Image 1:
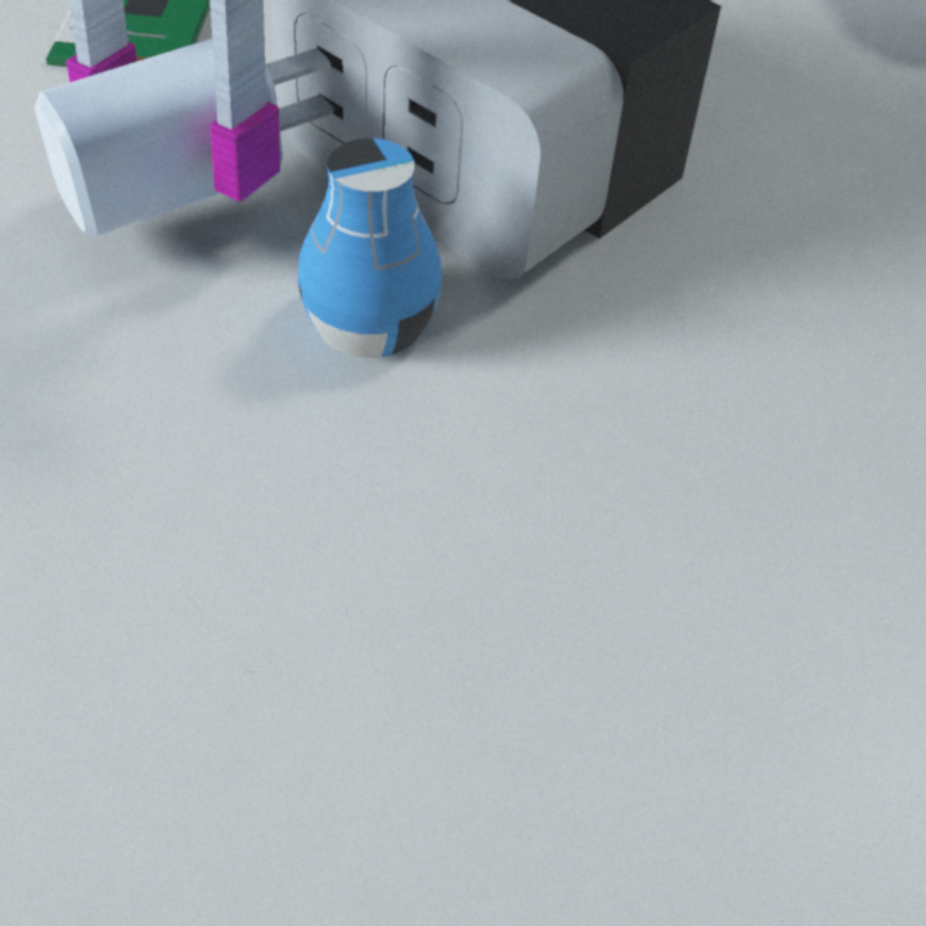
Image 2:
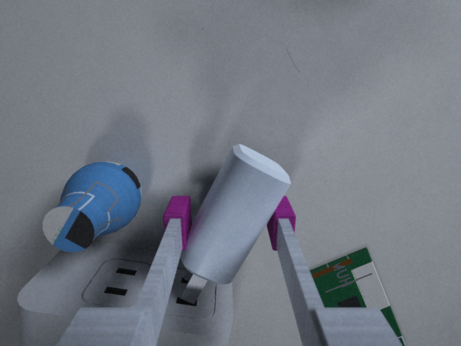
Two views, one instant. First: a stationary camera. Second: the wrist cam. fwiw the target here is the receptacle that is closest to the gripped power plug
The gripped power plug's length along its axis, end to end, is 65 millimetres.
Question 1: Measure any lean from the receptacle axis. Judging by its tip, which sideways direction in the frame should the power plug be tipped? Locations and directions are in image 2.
Right
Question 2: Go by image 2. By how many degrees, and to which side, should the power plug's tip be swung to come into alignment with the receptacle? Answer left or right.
17.0 degrees, right
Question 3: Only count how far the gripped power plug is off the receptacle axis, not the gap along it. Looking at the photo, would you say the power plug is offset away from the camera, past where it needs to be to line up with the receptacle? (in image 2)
No
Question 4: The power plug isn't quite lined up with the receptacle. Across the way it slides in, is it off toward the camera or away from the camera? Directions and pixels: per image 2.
toward
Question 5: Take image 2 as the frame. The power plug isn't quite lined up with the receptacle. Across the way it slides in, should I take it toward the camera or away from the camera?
away
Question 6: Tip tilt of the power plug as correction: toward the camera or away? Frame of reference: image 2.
As correction, the tip should be tilted 3.2° away from the camera.
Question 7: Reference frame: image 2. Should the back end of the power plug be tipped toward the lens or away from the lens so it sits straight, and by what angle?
Toward the lens, 3.2°
